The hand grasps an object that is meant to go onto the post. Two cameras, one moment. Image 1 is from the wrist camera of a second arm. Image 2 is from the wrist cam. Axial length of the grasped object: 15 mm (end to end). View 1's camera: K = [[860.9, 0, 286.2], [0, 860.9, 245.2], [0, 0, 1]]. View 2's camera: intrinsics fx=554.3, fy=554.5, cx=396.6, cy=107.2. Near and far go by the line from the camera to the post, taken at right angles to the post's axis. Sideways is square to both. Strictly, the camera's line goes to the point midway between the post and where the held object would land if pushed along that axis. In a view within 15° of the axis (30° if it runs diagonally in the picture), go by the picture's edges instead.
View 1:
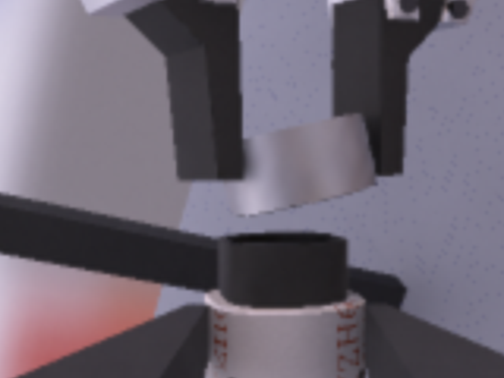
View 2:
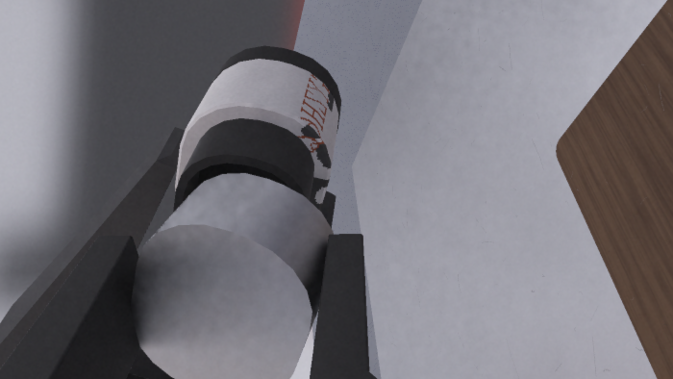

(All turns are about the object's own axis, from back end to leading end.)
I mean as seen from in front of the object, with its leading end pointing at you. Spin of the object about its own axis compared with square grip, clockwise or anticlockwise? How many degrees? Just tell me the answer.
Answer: Anticlockwise, 19°
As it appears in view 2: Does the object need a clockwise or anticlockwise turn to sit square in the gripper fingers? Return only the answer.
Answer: Anticlockwise
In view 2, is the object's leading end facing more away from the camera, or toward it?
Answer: Away
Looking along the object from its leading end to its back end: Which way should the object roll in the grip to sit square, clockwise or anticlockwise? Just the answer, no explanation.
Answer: Clockwise
